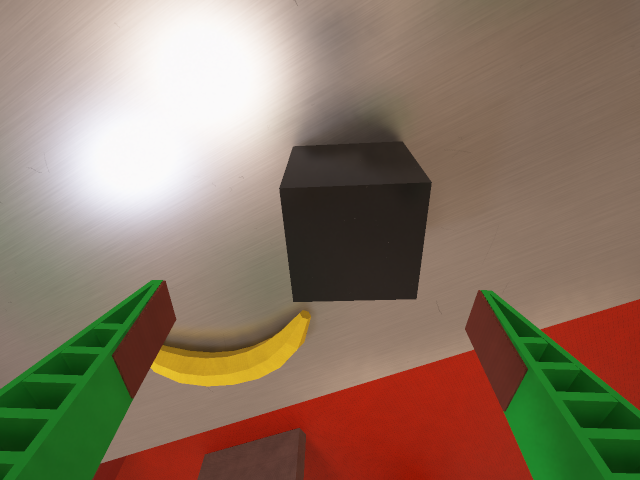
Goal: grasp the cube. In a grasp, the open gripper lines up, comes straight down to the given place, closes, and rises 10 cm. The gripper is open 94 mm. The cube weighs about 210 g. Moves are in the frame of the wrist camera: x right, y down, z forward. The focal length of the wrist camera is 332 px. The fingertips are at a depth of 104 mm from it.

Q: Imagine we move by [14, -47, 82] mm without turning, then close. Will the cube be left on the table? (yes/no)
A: no

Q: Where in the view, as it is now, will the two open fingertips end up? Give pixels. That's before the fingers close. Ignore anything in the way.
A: [261, 189] and [428, 194]
